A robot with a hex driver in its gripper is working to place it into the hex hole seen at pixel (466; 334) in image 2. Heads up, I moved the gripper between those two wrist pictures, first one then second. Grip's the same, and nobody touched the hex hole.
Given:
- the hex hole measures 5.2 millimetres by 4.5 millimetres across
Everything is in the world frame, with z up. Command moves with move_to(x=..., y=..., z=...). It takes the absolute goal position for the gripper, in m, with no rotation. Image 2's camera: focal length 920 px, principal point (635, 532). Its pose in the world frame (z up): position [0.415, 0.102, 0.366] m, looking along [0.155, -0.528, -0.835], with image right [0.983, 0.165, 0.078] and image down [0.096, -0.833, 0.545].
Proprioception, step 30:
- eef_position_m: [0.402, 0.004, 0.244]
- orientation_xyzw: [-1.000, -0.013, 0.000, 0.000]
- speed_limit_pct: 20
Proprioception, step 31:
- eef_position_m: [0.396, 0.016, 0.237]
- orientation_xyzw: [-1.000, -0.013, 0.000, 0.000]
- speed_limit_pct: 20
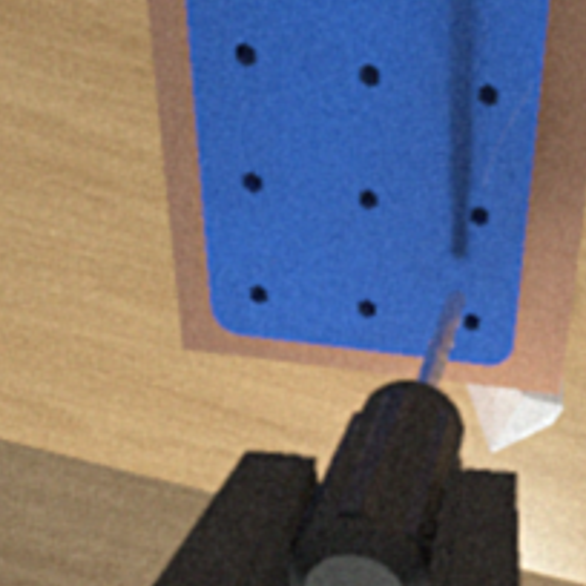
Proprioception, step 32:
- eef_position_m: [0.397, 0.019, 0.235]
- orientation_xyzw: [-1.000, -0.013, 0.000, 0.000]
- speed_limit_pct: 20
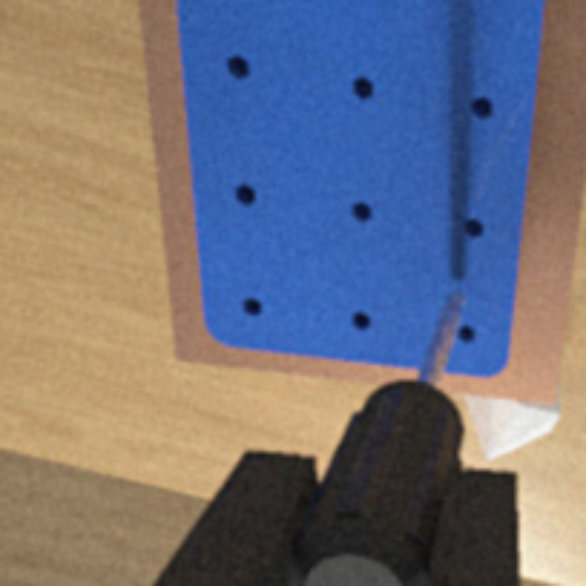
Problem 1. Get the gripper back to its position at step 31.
move_to(x=0.396, y=0.016, z=0.237)
